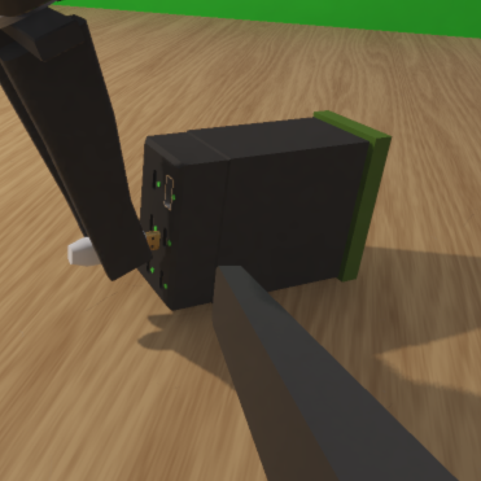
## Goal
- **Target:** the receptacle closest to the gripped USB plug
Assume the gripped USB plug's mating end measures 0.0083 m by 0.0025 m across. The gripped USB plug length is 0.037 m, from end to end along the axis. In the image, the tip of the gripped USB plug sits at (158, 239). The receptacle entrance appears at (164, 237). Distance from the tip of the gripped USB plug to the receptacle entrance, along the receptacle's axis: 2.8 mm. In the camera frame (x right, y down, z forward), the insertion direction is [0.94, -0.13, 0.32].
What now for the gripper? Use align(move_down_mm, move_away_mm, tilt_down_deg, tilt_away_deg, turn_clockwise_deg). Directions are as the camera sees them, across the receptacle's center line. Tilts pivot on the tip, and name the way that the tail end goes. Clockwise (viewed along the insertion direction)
align(-0.3, -0.1, 0, 0, 0)
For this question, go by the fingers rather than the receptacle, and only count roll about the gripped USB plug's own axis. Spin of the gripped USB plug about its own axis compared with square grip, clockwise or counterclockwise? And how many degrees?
Hard to tell from this view: somewhere between 20° clockwise and 10° counterclockwise. I'd look again from closer, or from another side.
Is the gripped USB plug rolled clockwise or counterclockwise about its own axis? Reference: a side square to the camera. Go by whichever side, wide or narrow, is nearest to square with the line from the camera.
Clockwise
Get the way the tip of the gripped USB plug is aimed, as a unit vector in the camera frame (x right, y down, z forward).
[0.94, -0.13, 0.32]
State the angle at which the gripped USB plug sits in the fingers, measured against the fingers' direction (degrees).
67°
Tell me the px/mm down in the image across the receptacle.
2.5
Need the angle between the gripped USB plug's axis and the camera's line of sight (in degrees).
66°
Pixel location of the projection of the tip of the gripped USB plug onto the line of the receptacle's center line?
(158, 239)
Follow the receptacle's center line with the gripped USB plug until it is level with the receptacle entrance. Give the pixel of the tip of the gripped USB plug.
(164, 238)
